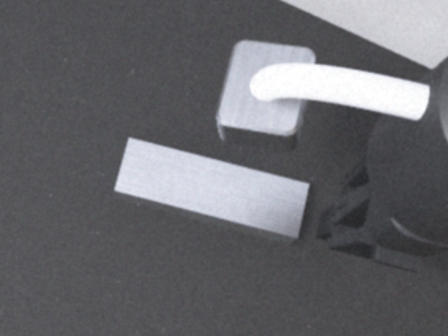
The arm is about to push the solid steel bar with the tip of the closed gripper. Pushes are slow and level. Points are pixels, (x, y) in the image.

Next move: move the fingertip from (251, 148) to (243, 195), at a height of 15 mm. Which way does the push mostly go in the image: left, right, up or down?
down

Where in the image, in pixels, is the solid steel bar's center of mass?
(209, 191)

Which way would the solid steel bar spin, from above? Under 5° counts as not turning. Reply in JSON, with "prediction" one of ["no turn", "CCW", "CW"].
{"prediction": "CW"}
